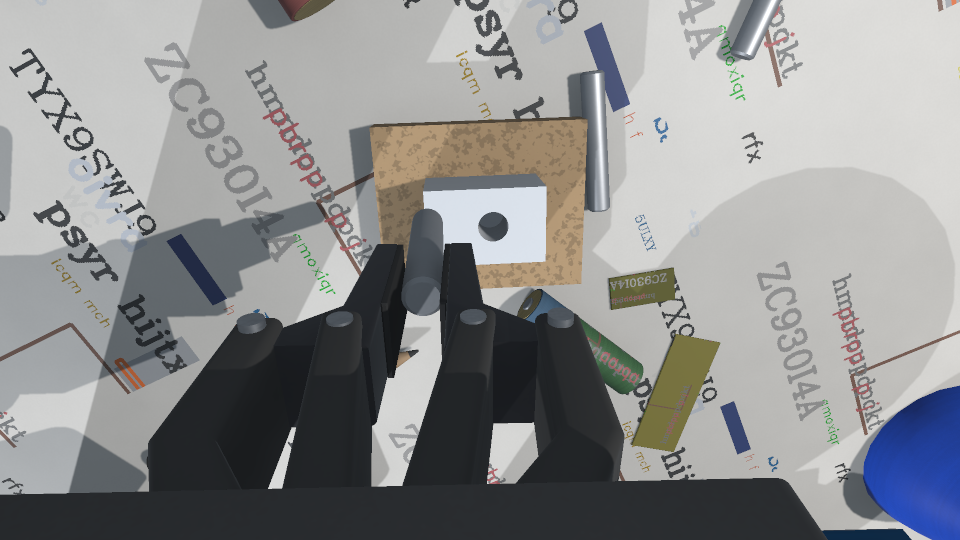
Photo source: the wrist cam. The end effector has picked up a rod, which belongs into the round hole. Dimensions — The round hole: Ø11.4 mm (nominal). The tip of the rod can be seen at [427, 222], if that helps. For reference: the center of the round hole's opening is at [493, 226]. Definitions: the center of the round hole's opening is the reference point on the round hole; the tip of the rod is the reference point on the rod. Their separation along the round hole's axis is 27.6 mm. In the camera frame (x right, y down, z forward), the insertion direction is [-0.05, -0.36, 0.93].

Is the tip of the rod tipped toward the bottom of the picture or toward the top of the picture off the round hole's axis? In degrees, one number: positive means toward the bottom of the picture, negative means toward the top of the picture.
-2
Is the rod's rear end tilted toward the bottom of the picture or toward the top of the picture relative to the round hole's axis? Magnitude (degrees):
2° down
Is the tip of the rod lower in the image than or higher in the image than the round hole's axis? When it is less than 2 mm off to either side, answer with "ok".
Higher
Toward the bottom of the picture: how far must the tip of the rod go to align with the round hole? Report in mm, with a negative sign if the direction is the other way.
9.3
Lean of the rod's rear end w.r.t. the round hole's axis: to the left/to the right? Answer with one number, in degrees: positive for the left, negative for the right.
-1
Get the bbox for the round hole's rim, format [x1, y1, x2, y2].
[478, 212, 508, 241]
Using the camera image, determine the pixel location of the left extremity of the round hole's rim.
[478, 227]
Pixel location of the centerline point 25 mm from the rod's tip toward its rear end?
[425, 249]
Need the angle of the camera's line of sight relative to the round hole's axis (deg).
16
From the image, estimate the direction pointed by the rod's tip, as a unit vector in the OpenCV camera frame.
[-0.07, -0.39, 0.92]
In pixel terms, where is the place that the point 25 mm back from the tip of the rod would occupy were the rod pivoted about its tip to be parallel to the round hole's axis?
[424, 246]
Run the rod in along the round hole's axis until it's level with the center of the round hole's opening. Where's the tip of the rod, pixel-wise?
[430, 203]
